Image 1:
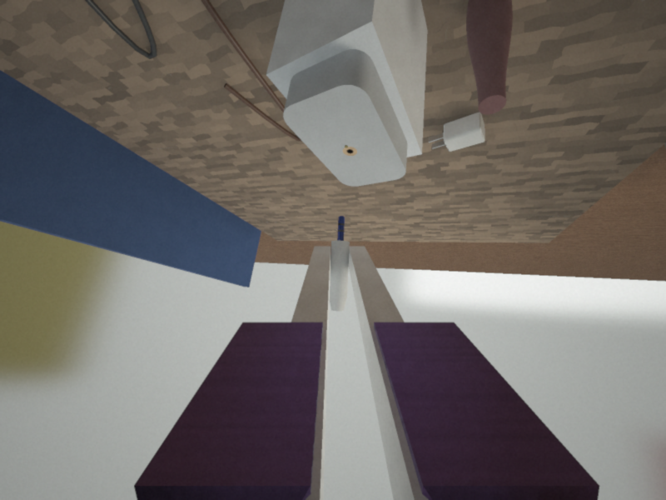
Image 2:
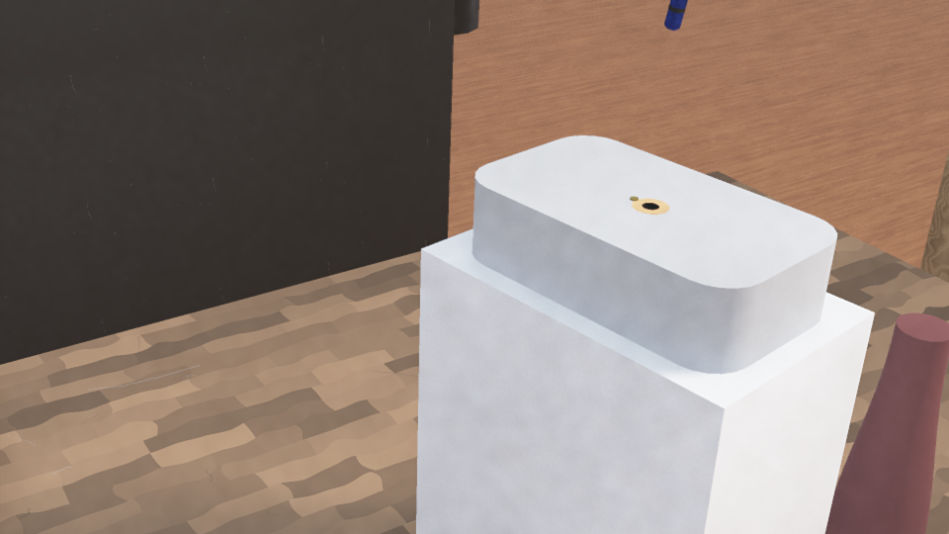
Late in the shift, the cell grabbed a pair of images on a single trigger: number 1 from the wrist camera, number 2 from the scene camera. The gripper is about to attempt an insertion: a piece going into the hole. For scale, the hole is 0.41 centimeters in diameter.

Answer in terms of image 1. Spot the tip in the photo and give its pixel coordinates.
(341, 216)

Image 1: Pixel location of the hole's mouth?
(349, 151)

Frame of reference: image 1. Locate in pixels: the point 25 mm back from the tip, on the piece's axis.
(339, 262)

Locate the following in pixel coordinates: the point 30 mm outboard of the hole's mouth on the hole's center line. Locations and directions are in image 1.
(343, 197)

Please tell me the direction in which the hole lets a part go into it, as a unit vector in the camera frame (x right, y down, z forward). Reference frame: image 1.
[0.13, -0.95, 0.27]

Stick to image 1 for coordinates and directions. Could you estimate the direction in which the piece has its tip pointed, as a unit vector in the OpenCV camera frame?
[0.05, -0.99, 0.10]

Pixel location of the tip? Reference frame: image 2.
(671, 27)

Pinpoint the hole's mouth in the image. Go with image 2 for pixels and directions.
(650, 206)

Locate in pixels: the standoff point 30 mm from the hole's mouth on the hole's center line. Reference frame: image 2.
(665, 80)

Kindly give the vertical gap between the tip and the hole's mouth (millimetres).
41.5

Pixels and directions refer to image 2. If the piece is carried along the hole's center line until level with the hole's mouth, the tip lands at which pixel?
(650, 206)

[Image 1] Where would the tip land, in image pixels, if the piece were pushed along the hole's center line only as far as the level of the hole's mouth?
(350, 151)

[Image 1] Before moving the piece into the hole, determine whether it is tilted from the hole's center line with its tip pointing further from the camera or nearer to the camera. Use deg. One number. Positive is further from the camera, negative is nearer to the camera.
-10.2

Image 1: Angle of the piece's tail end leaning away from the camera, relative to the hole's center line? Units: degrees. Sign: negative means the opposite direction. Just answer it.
10.2

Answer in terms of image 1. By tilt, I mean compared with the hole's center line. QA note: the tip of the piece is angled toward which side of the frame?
Left

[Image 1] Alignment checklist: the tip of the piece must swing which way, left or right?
right

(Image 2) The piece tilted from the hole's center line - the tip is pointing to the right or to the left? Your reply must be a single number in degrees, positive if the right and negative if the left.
-8.3

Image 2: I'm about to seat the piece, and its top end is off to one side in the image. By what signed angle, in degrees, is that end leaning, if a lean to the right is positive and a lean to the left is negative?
8.3°
